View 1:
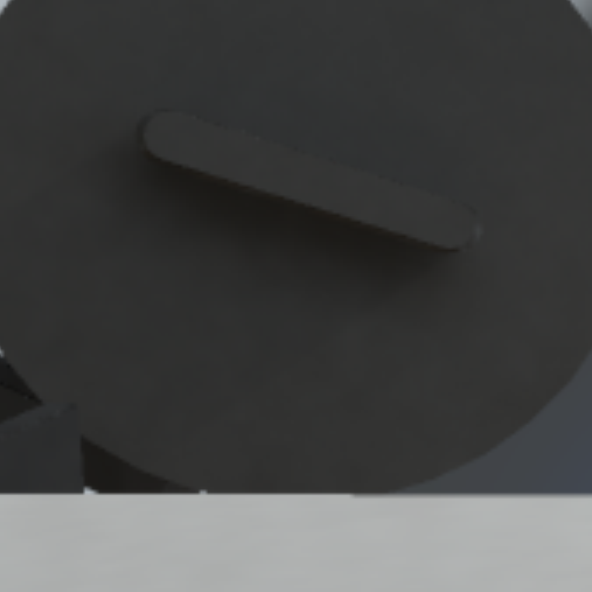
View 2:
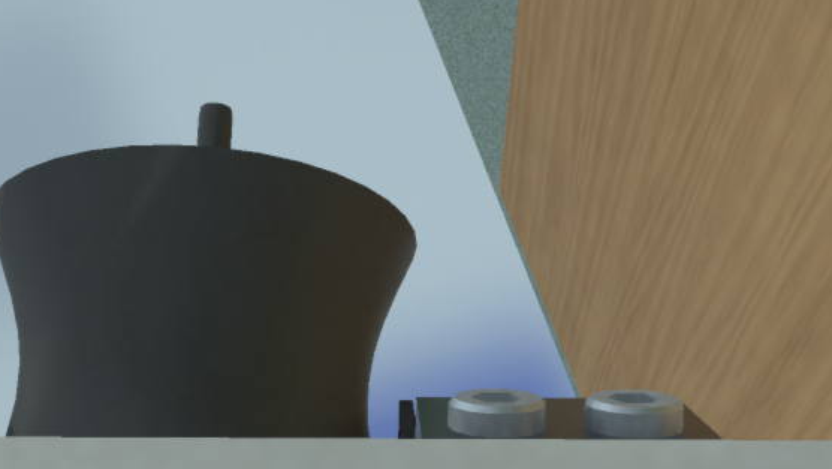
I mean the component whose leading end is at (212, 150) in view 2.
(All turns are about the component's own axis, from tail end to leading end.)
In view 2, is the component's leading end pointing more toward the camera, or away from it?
Away
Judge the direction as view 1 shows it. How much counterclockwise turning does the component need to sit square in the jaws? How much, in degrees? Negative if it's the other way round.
-9
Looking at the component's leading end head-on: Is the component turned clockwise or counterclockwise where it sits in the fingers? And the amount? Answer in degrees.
Counterclockwise, 9°
